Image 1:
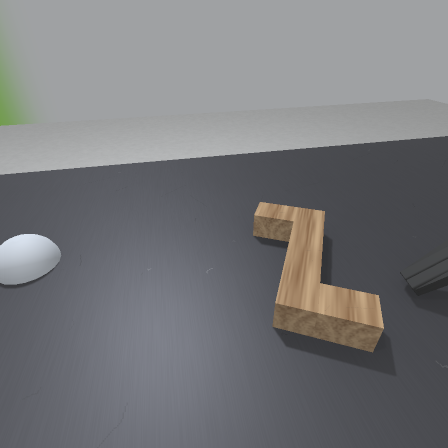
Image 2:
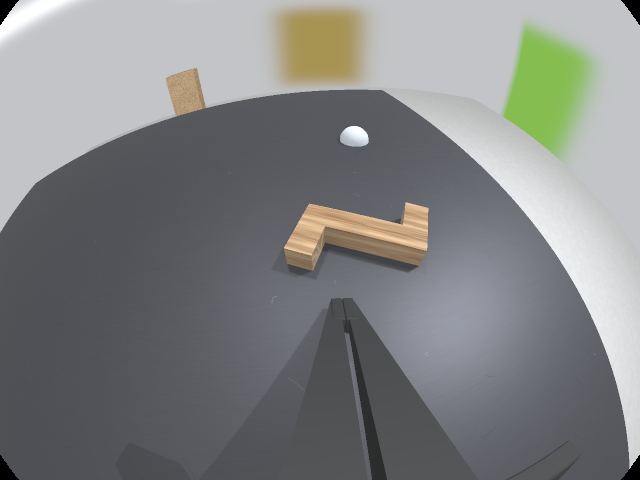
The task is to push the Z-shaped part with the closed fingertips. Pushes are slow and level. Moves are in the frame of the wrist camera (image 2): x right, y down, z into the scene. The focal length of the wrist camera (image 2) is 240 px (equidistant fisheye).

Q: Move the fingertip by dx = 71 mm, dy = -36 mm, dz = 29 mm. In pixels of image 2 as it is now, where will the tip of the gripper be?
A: (429, 245)

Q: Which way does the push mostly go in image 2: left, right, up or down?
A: right

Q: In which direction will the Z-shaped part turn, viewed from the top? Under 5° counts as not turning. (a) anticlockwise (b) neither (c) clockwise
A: a

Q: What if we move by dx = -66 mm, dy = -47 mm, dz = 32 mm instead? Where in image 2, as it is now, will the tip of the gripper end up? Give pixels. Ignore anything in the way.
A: (249, 230)
